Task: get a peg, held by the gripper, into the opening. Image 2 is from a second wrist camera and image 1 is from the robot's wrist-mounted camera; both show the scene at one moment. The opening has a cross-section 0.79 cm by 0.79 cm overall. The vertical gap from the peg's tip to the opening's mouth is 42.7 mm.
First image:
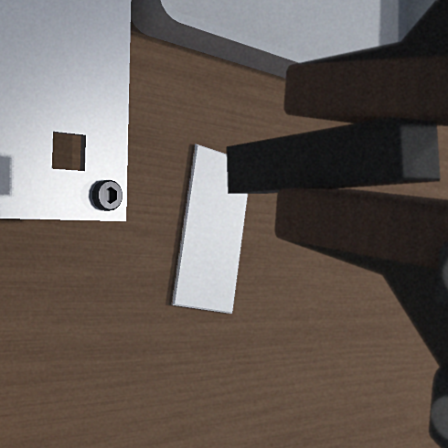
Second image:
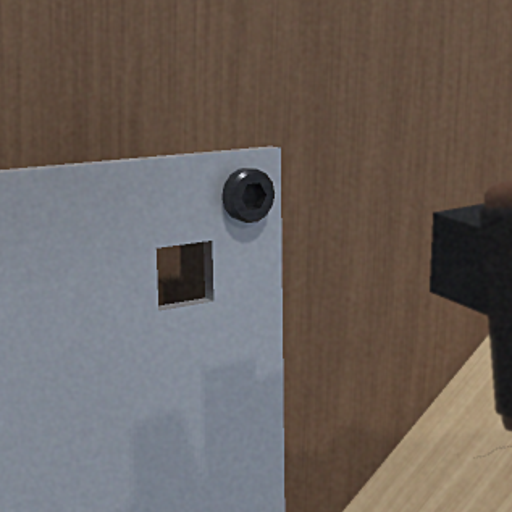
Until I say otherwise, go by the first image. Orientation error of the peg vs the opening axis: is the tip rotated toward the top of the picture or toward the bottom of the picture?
down

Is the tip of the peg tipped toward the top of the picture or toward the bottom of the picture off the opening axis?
down

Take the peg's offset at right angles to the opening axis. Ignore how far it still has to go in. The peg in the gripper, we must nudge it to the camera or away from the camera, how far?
To the camera, 8.8 mm.

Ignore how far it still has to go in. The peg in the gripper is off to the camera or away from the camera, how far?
Away from the camera, 8.8 mm.

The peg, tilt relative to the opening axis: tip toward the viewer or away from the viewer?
away

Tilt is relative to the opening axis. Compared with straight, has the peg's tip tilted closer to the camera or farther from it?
Farther from the camera.
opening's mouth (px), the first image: [69, 151]
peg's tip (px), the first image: [243, 170]
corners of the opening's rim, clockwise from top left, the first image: [53, 131], [86, 134], [85, 171], [51, 168]
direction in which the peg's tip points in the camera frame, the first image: [-0.52, 0.09, 0.85]
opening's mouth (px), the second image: [185, 275]
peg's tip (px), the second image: [459, 245]
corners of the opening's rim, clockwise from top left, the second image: [156, 248], [212, 240], [213, 301], [158, 311]
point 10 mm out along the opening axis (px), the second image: [227, 291]
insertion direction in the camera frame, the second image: [-0.57, -0.20, 0.80]
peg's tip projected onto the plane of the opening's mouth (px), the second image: [225, 190]
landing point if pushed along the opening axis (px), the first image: [109, 182]

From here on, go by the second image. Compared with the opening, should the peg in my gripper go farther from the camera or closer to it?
It should go closer to the camera.

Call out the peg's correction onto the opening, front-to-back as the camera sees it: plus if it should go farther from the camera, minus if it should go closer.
-2.0 mm
